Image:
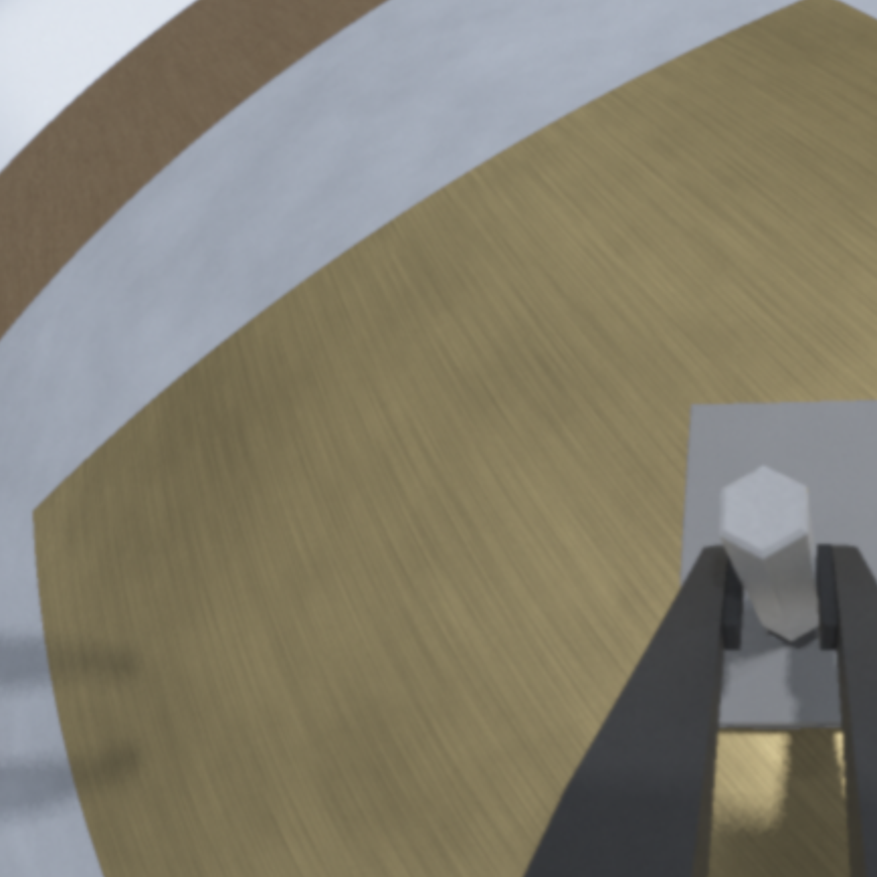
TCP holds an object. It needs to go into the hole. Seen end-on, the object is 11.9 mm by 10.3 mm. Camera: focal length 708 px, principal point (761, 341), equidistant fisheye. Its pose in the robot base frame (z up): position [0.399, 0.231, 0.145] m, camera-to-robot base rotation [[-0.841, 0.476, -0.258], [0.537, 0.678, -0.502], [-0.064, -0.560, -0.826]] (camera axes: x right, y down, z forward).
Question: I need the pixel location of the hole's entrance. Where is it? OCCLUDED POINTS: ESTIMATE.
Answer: (797, 615)

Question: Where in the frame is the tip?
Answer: (791, 610)

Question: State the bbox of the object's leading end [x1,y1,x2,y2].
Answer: [767, 585, 816, 635]

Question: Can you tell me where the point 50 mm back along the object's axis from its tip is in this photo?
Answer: (763, 512)

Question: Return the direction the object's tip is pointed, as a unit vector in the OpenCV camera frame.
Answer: [0.11, 0.58, 0.81]

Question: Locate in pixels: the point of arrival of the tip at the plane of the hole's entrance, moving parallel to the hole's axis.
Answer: (792, 613)

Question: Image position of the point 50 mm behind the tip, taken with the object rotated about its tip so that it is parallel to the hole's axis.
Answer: (781, 520)

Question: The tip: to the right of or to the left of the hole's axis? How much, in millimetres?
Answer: left, 1 mm

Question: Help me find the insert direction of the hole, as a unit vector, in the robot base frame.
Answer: [0.00, 0.00, -1.00]

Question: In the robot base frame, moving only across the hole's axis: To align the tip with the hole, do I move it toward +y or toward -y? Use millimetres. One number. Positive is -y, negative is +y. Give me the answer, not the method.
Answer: -1

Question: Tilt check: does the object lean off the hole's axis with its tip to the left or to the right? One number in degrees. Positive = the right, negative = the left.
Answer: 2.4

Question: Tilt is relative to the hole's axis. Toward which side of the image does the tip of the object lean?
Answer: Right

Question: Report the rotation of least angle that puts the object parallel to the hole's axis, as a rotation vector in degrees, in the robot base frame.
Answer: [-2, -1, 0]

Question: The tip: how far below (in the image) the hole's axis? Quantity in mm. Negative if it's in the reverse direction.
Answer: 0

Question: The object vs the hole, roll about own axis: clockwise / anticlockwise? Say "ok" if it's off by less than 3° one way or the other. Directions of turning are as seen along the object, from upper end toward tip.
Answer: ok

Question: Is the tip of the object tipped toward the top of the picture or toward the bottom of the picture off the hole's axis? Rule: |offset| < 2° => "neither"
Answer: neither

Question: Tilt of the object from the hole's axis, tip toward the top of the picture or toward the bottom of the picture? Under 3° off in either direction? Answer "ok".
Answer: ok
